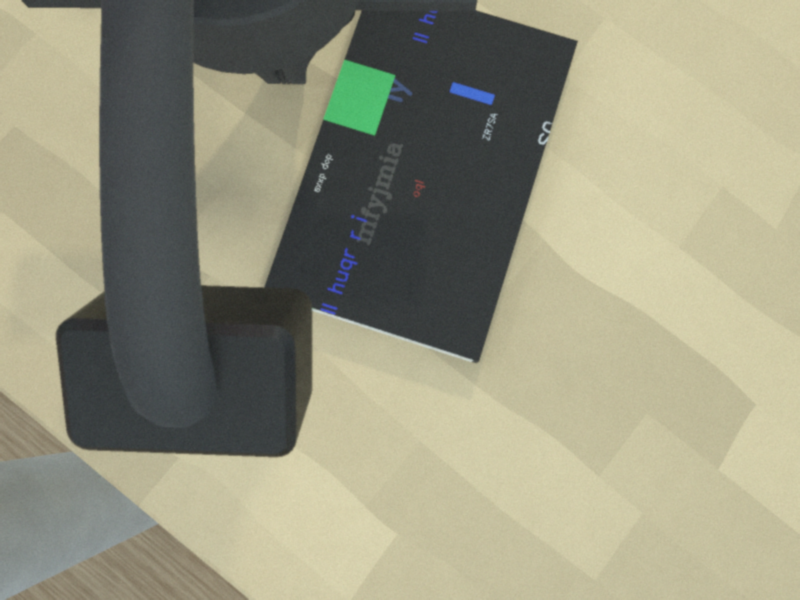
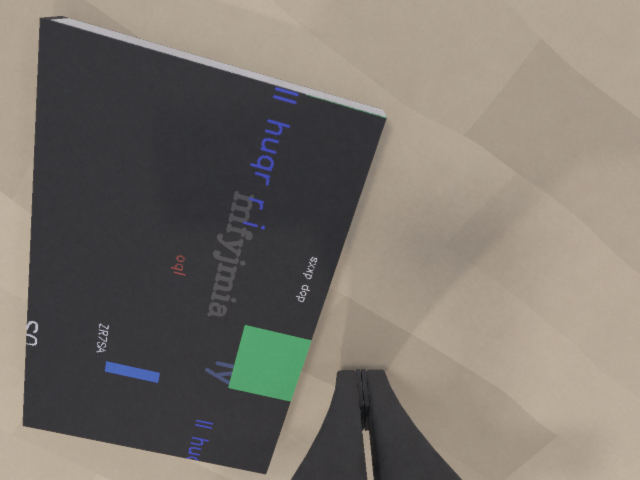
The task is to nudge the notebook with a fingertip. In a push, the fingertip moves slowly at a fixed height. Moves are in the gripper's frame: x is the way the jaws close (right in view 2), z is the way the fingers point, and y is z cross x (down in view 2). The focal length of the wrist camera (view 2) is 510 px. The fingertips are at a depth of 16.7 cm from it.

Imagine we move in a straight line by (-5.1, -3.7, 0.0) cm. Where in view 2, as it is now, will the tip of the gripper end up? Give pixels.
(189, 286)

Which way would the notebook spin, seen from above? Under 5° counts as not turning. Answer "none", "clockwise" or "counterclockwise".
none

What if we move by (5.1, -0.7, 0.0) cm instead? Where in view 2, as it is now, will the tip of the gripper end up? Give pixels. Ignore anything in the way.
(521, 360)
